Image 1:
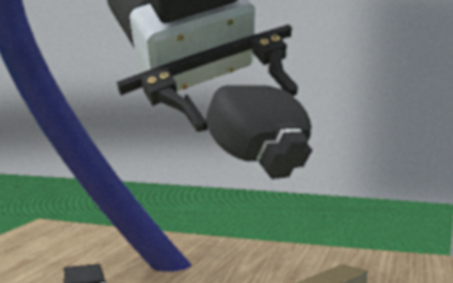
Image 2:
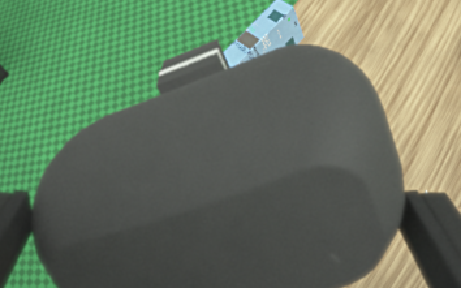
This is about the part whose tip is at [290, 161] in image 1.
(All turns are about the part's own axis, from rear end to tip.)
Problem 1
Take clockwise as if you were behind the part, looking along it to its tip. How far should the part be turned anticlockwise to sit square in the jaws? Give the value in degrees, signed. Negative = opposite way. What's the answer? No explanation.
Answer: -23
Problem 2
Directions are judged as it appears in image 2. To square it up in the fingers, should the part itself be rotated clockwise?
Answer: Yes
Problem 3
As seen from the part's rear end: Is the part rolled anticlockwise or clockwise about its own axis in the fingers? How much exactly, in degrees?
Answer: Anticlockwise, 23°
